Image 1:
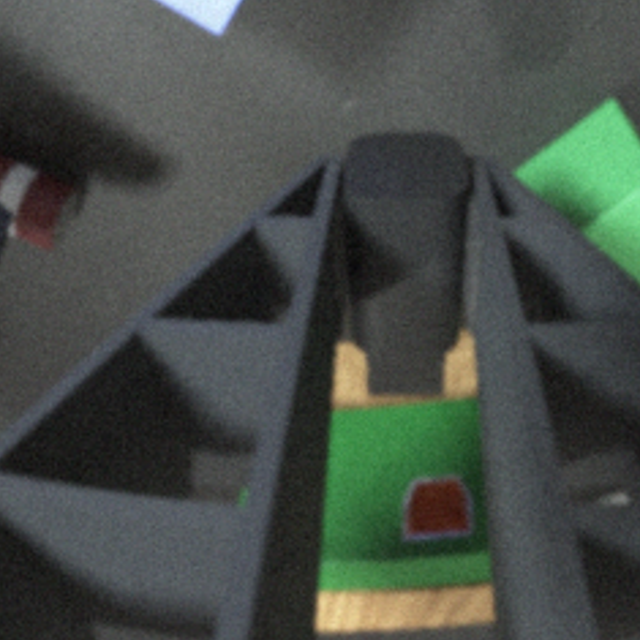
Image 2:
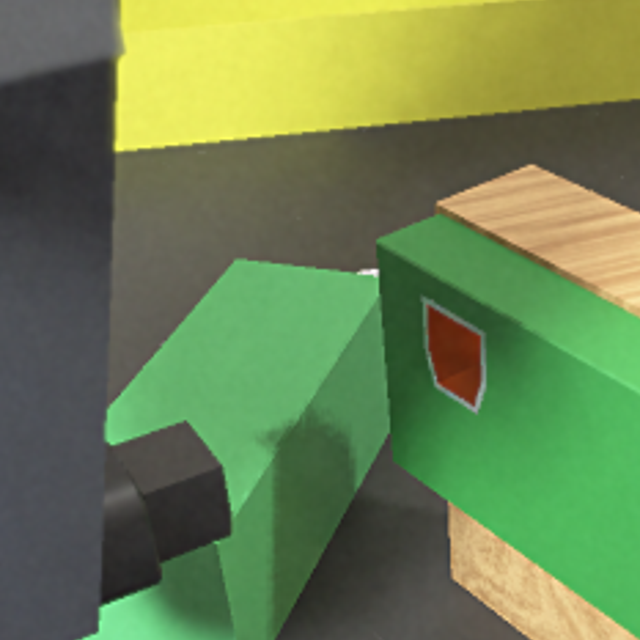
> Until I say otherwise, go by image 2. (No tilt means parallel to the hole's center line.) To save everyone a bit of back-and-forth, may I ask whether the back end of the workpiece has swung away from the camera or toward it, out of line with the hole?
Away
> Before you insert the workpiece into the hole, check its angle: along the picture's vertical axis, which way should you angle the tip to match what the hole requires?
Up
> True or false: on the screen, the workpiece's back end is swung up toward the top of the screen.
True
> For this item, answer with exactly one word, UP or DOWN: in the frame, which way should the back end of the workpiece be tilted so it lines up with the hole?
DOWN
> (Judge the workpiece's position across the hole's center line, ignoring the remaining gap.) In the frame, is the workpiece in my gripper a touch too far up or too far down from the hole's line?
down
